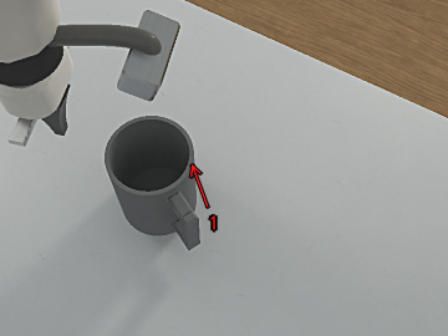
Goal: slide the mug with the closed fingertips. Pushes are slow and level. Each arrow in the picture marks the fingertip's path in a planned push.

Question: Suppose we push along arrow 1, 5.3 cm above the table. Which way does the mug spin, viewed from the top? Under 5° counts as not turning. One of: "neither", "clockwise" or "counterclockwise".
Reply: counterclockwise

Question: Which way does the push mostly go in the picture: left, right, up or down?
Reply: up
